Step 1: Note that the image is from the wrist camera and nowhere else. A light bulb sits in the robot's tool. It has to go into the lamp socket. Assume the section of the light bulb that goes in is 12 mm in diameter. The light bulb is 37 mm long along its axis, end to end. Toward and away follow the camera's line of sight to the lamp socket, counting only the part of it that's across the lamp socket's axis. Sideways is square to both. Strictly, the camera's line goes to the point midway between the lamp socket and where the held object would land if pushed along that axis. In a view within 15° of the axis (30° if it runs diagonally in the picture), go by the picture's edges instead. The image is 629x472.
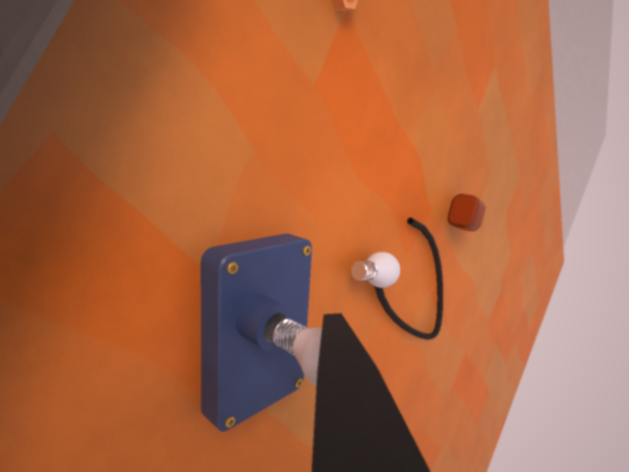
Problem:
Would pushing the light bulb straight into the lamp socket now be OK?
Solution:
Yes. It's lined up and straight, so slide it straight in.
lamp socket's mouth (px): (275, 327)
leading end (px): (283, 332)
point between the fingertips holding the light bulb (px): (333, 352)
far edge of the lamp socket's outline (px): (284, 332)
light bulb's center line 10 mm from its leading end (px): (300, 341)
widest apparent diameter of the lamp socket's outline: 32 px
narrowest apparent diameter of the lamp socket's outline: 20 px
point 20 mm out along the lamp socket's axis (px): (310, 346)
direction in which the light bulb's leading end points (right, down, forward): [-0.73, -0.19, 0.66]
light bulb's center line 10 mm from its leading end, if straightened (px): (300, 341)
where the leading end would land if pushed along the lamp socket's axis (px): (275, 327)
